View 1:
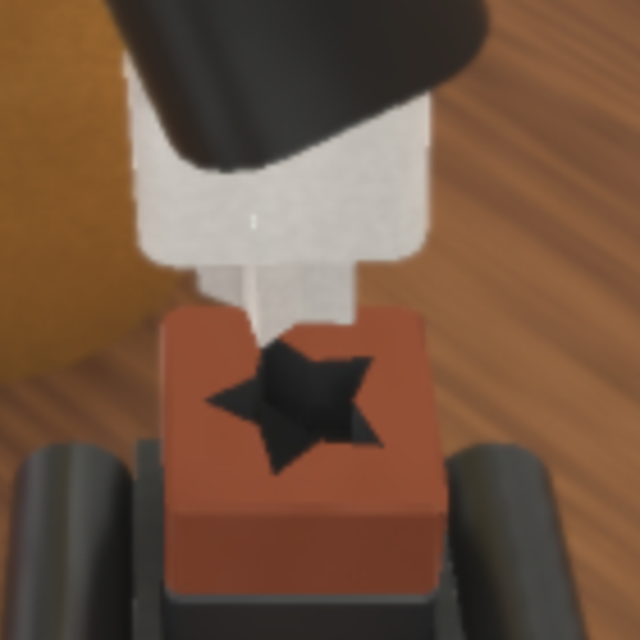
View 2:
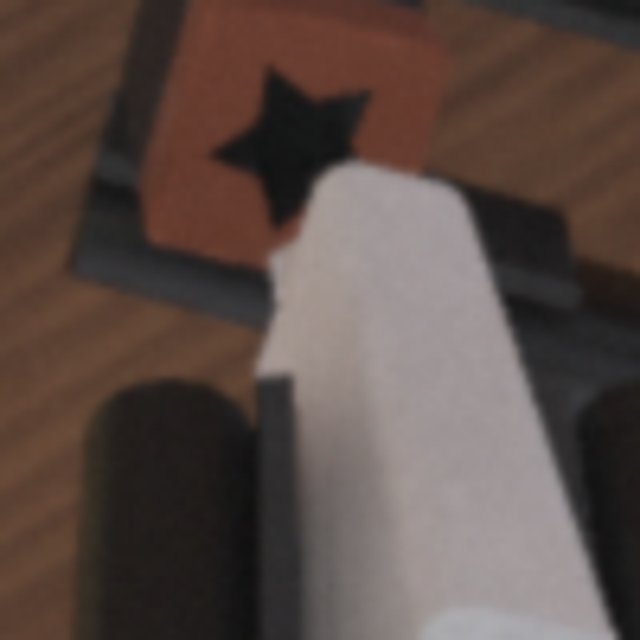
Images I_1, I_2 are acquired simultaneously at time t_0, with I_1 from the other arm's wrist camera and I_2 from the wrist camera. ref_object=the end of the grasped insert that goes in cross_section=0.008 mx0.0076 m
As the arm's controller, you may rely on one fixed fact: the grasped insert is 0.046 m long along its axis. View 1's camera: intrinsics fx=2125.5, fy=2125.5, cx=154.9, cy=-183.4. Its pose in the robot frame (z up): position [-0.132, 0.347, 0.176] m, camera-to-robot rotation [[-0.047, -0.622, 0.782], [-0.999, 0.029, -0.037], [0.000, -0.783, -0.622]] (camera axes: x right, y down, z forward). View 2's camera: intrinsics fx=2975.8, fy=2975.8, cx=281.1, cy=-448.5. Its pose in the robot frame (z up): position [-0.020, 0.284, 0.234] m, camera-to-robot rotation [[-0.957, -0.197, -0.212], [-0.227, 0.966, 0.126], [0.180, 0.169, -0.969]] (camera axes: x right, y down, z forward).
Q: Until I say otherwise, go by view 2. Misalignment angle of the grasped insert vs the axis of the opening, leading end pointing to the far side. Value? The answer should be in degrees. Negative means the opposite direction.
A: -2
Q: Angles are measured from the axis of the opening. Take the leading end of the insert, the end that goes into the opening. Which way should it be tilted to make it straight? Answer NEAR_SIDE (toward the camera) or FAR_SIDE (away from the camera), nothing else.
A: FAR_SIDE
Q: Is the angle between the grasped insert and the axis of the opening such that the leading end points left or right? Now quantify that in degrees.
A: right, 2 degrees
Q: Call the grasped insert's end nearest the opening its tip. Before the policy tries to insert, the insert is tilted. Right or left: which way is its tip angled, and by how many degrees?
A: Right, 2 degrees
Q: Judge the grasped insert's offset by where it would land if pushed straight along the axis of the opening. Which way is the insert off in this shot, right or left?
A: It's off to the right.
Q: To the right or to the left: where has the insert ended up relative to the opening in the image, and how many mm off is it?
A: To the right, 0.8 mm
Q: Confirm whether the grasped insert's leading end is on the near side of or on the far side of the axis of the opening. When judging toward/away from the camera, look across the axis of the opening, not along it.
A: far side
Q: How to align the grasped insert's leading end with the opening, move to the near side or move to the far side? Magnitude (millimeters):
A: near side, 2.2 mm
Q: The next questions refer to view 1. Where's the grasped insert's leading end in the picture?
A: (282, 290)
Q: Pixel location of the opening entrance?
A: (300, 400)
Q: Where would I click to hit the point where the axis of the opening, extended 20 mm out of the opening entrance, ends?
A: (315, 121)
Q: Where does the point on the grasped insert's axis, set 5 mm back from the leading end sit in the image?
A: (280, 217)
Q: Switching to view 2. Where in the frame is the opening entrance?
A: (300, 148)
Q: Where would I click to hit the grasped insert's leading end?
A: (349, 249)
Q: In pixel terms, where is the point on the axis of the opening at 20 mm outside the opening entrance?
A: (347, 291)
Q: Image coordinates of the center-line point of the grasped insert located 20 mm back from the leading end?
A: (394, 436)
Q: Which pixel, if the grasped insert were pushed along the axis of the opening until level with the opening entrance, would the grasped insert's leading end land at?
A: (325, 178)
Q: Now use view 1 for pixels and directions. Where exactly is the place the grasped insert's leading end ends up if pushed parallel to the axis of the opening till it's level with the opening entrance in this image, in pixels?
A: (276, 428)
